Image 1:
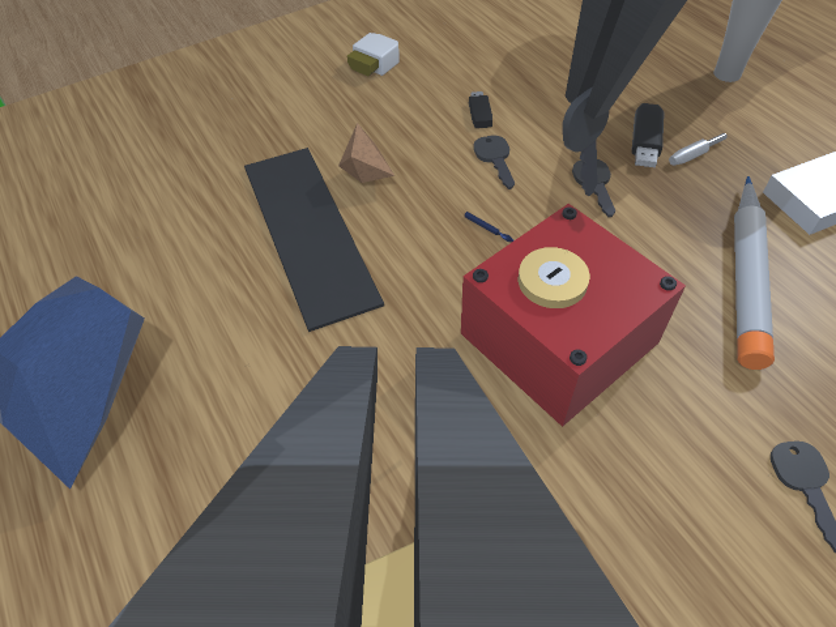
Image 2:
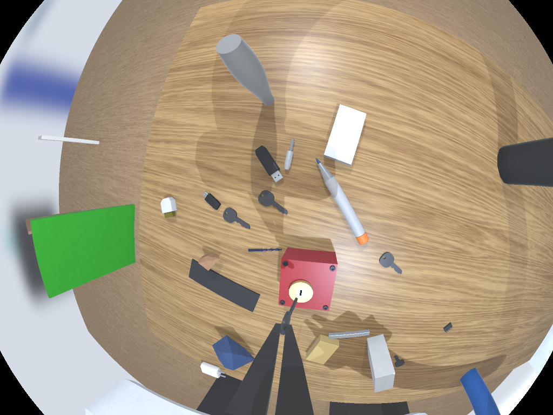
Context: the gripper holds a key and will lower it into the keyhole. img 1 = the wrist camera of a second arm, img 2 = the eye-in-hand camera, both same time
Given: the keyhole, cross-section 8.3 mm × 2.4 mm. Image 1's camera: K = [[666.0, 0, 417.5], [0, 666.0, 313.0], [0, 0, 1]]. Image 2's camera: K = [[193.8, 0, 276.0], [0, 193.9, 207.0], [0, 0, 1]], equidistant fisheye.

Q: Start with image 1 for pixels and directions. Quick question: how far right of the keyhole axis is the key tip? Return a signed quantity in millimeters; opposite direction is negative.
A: 6.6
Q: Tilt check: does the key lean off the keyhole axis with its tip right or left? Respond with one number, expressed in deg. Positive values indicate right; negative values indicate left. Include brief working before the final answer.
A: Tip at (589,193)
30 mm back along its center line: (586,134)
If it were straight, that would be at (603,133)
The difference has a component of 16.3 px left
At about 2.8 px/mm, that's 16.3 / 2.8 = 5.8 mm
Its back end leans asin(5.8 / 30) = 11° that way, so its tip points right
Answer: 11
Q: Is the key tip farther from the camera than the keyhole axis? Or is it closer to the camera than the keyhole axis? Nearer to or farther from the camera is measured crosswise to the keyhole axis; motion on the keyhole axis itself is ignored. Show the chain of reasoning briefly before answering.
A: Image 1: tip at (589,193), keyhole at (554,273)
Image 2: tip at (296,298), keyhole at (300,292)
Let g be the gap along the axis, d the offset away from image 1's camera, and s the offset to the right in image 1
s ≈ 6.6 mm
In image 1 it looks 33.7 mm out along the axis: 0.65 g + 0.76 d - 0.01 s = 33.7
In image 2 it looks 6.9 mm out along the axis: 0.53 g - 0.68 d - 0.52 s = 6.9
Solving: g = 36.5 mm, d = 13.2 mm
Answer: farther
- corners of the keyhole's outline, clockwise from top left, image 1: (545,276), (558,266), (562,269), (549,279)
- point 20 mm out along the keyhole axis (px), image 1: (561,241)
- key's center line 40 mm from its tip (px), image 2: (284,325)
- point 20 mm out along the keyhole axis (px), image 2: (298,301)
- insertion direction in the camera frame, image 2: [0.22, -0.11, 0.97]
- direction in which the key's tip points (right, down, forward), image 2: [0.35, -0.25, 0.90]
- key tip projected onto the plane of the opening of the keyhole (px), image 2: (300,282)
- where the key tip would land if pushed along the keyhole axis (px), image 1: (574,254)
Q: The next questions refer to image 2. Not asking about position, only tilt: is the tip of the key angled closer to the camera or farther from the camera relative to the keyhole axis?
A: closer
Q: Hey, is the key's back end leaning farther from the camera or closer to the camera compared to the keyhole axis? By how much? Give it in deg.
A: farther, 10°
